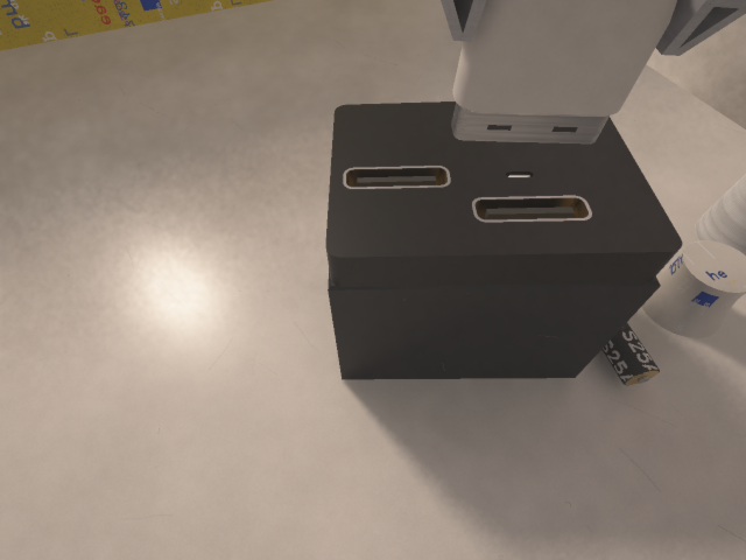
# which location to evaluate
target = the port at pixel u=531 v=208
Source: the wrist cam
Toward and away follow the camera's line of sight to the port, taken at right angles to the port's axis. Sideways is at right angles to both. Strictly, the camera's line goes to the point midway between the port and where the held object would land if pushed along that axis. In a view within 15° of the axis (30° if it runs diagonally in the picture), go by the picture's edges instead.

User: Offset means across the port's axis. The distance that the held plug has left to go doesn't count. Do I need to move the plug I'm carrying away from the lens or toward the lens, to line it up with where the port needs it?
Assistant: I need to move it away from the lens.
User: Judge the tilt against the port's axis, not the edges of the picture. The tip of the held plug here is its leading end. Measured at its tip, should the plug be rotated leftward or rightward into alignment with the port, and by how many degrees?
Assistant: Rightward, 3°
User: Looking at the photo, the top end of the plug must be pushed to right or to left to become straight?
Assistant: left
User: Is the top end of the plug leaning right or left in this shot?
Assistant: Right.
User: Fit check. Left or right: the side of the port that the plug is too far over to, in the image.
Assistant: Left
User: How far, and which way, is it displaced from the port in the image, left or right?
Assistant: 8.3 mm left
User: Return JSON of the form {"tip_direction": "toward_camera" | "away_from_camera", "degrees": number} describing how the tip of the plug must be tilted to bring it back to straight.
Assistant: {"tip_direction": "away_from_camera", "degrees": 2}
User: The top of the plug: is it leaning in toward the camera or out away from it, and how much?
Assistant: Out away from the camera, 2 degrees
